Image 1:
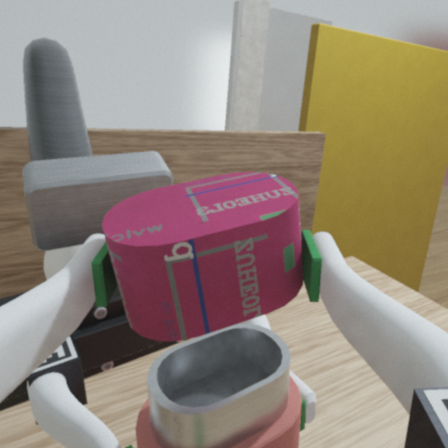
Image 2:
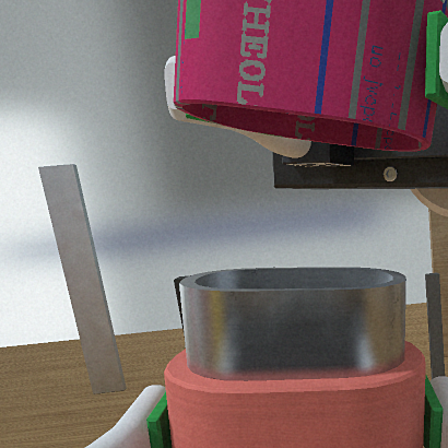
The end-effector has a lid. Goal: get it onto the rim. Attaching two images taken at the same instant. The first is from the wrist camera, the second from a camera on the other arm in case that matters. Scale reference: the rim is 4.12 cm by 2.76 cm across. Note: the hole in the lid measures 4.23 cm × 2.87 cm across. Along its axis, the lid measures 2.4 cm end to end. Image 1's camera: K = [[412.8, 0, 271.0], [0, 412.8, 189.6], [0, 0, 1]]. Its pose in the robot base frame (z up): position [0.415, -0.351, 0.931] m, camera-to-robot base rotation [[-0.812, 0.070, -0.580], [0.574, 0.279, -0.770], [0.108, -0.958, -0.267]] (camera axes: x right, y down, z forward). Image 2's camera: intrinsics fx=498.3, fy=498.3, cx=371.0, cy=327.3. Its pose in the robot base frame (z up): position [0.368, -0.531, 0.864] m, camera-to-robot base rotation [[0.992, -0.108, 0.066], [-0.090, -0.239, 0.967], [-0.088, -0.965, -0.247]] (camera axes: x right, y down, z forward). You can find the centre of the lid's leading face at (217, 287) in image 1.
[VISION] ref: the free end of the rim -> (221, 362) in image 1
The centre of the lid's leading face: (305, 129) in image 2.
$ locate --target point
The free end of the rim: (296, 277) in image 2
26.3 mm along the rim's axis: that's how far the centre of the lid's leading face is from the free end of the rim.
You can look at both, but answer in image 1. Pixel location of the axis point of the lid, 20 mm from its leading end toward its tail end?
(206, 218)
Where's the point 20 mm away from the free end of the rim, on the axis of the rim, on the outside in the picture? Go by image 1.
(221, 301)
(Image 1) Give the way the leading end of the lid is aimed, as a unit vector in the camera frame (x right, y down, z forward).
[0.08, 0.92, 0.39]
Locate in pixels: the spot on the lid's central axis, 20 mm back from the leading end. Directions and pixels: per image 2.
(318, 6)
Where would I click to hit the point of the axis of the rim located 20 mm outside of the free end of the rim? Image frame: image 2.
(292, 165)
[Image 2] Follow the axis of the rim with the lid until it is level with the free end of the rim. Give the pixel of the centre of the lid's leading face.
(309, 275)
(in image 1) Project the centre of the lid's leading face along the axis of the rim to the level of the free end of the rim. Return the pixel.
(218, 370)
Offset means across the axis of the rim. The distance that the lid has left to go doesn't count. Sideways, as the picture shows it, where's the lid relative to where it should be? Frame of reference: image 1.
Too far left
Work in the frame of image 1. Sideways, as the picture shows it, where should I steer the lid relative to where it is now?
Further right
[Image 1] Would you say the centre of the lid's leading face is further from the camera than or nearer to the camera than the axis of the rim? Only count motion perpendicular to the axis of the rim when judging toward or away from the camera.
Nearer
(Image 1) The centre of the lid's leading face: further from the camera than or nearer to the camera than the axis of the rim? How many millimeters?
Nearer, 3.3 mm
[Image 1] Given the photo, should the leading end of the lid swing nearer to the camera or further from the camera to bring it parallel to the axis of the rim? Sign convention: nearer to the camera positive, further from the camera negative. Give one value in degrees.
+4
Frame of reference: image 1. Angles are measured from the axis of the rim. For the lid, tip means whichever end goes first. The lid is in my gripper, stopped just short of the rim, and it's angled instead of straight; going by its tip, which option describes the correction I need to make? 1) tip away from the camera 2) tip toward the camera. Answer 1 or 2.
2
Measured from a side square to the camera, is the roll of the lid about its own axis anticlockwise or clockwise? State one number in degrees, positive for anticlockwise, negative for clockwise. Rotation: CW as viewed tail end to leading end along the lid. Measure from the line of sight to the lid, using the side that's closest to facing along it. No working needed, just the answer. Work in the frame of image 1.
+9
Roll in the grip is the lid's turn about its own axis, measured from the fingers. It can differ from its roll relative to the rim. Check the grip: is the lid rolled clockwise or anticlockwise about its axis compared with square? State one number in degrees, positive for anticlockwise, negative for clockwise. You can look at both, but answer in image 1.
+17
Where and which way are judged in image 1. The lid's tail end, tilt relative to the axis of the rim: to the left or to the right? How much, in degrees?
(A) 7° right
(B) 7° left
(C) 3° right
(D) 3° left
B
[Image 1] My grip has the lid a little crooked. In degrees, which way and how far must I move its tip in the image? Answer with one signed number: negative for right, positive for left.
7°
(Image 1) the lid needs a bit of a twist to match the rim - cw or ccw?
ccw
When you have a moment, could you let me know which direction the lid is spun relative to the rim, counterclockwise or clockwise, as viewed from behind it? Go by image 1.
Clockwise
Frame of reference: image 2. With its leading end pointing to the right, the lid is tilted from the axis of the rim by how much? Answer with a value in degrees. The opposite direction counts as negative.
-8
